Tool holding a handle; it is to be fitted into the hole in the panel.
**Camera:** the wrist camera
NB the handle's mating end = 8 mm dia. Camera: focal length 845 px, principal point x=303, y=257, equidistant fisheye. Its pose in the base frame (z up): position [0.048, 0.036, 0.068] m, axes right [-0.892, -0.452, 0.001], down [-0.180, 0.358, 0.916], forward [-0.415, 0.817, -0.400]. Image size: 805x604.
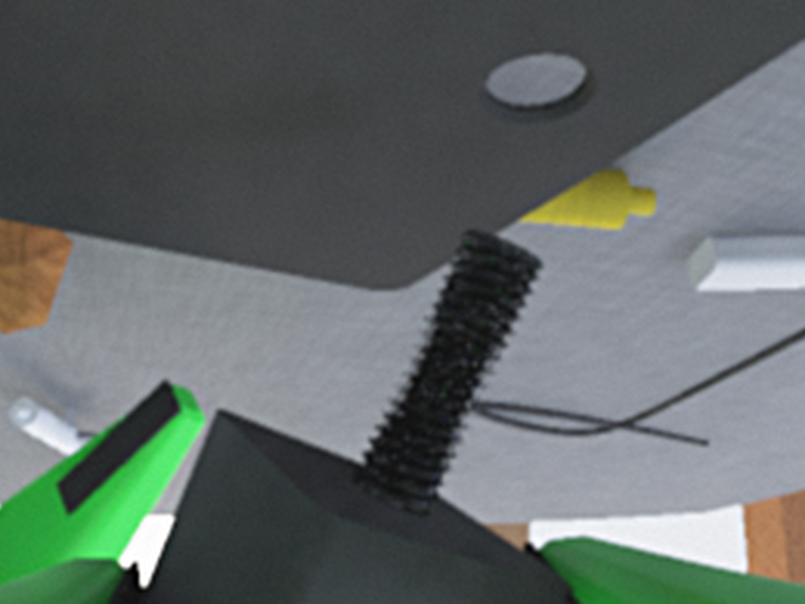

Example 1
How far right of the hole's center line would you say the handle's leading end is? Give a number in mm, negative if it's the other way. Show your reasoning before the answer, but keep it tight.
Leading end at x=504, y=247, hole at x=538, y=91
Gap along the axis ≈ 13.4 mm
Pushed straight in, it lands at x=489, y=116
Its miss has a component of 52.1 px left
Scale that way ≈ 10.75 px/mm
Offset = 52.1 / 10.75 = 4.8 mm
So: -4.8

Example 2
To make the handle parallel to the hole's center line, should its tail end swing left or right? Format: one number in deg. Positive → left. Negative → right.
-30

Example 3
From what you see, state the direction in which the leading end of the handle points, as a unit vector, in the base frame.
[-0.24, -0.46, -0.85]

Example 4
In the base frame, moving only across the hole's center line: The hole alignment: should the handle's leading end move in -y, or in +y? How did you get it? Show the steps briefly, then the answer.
Move right ≈ 4.9 mm, along [-0.72, -0.69, 0.00]
Move away from the camera ≈ -3.2 mm, along [-0.69, 0.72, 0.00]
y: 4.9 × -0.69 + -3.2 × 0.72 = -5.7 mm
So: -y

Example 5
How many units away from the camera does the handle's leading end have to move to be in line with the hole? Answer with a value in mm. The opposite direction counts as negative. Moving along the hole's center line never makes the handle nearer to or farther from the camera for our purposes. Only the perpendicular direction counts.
-3.2

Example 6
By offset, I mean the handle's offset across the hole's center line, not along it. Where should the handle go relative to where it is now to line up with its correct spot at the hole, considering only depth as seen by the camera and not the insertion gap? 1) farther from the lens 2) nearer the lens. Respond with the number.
2

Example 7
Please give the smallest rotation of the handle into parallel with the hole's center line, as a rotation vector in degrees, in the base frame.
[28, -15, 0]

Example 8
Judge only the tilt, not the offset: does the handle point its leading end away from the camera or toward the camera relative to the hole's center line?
toward

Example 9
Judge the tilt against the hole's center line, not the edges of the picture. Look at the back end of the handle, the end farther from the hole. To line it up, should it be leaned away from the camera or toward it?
Toward it

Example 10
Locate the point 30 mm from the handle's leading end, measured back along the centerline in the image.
x=358, y=560

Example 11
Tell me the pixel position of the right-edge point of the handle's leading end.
x=545, y=263

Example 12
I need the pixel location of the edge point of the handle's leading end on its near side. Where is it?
x=498, y=235

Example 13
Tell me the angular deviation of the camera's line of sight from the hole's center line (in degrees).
56°

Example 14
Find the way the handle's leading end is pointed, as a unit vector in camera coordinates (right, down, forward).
[0.42, -0.90, 0.07]

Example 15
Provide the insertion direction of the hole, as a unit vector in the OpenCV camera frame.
[0.00, -0.92, 0.40]
